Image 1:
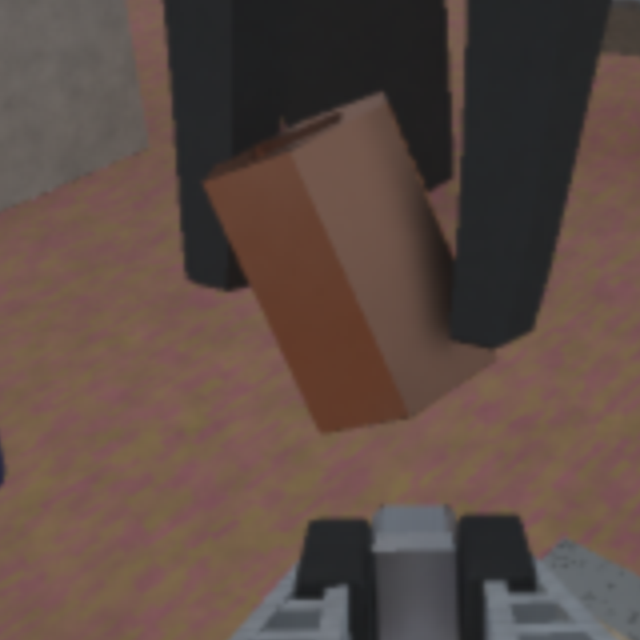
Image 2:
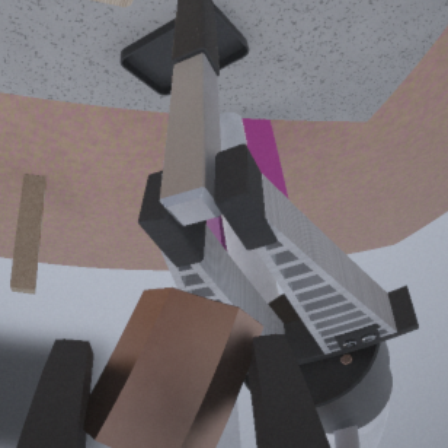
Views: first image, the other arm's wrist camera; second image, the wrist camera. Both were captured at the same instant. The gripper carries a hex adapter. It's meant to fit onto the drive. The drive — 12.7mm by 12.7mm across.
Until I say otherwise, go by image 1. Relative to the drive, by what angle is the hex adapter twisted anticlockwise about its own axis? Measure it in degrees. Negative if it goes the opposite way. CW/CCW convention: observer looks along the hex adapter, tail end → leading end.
2

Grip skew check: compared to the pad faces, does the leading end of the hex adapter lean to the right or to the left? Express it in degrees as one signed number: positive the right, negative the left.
23

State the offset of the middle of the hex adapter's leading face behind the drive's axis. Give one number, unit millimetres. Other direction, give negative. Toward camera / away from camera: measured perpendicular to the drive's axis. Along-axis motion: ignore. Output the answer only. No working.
-8.6

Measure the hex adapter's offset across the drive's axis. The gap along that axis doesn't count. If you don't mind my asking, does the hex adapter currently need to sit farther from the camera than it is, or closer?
farther

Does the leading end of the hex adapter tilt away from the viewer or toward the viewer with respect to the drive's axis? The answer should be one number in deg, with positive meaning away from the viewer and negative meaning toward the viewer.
2

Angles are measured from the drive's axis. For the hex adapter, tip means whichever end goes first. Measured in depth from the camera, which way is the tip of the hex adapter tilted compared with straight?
Away from the camera

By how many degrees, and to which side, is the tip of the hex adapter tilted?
21° to the right

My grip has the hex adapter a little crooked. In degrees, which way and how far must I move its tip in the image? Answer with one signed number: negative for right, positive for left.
21°
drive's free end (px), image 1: (413, 519)
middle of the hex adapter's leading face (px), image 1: (406, 379)
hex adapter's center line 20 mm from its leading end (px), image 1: (347, 248)
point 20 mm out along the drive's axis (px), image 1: (408, 386)
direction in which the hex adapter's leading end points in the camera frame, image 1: [0.40, 0.91, 0.13]
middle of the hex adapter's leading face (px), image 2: (203, 308)
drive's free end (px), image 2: (191, 212)
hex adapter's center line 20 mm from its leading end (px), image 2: (170, 385)
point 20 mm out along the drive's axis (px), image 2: (188, 280)
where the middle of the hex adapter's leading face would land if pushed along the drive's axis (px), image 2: (205, 229)
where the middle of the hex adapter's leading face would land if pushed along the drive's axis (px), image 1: (413, 545)
